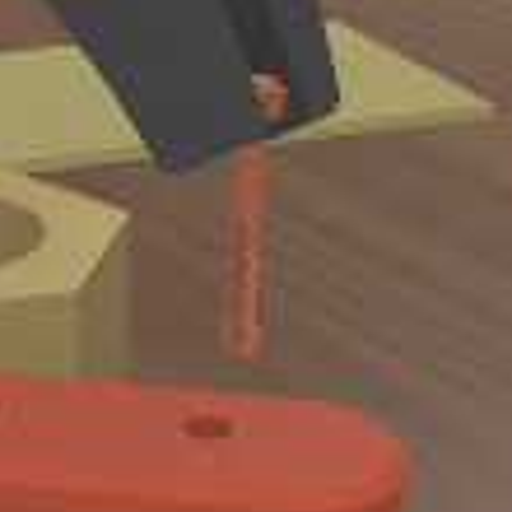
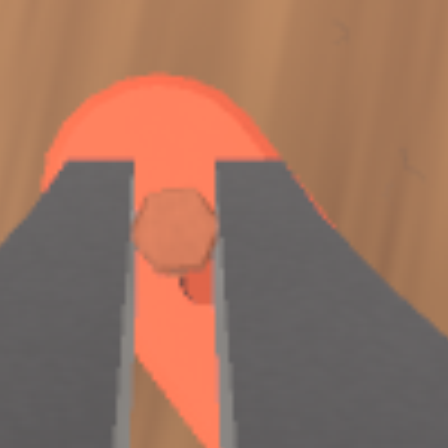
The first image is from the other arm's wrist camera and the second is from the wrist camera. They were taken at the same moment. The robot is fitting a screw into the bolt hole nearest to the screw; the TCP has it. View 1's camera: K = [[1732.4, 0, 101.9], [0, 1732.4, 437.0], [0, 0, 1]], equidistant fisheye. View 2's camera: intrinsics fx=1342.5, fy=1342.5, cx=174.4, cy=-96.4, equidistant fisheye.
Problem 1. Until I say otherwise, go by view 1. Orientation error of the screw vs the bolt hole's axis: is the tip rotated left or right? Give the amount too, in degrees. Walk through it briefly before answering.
Tip at [241, 350]
10 mm back along its center line: [245, 242]
If it were straight, that would be at [246, 239]
The difference has a component of 0.9 px left
At about 12.29 px/mm, that's 0.9 / 12.29 = 0.1 mm
Its tail end leans asin(0.1 / 10) = 1° that way, so its tip points right
Answer: 1° right

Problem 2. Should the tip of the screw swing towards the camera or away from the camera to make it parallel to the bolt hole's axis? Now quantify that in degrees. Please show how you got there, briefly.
If it were straight, the screw would be seen about 64° from end-on
It's seen about 61° from end-on
Its tail end leans 64 - 61 = 3° towards the camera, so its tip points away from the camera
Answer: 3° towards
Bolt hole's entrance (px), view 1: [208, 428]
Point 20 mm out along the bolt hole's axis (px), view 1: [216, 209]
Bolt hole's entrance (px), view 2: [206, 279]
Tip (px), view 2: [174, 257]
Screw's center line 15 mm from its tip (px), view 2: [175, 241]
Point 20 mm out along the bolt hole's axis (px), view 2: [201, 271]
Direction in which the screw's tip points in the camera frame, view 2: [0.00, 0.32, 0.95]
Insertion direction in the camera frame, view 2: [0.04, 0.30, 0.95]
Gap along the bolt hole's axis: 7.2 mm
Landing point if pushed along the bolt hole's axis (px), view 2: [178, 261]
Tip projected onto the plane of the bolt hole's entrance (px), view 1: [237, 425]

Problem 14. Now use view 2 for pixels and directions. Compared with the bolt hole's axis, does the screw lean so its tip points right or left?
Left
